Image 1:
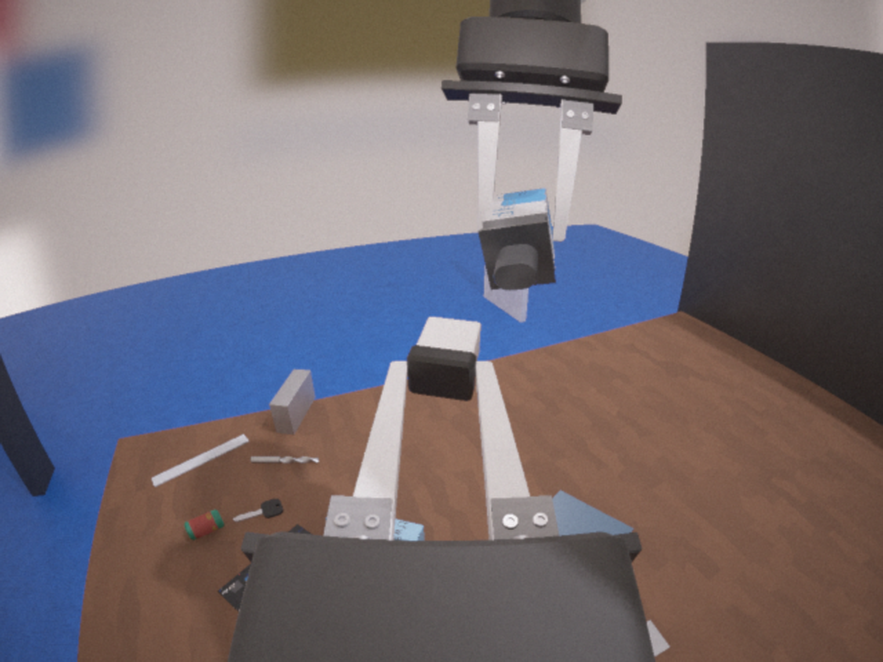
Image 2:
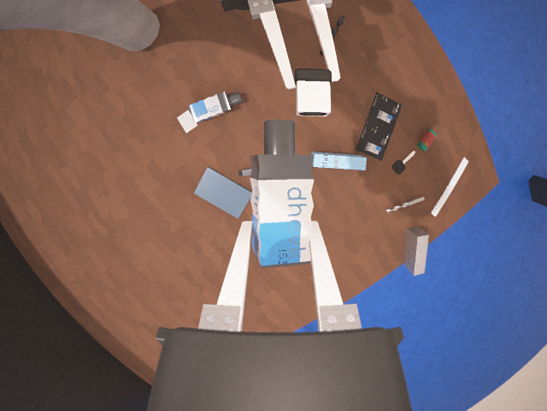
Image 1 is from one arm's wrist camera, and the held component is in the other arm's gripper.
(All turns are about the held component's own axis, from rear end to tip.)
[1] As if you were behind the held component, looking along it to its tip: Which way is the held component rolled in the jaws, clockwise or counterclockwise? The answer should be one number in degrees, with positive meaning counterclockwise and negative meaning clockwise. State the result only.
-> -14
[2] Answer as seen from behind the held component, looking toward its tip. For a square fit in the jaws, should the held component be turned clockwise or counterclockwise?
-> Counterclockwise
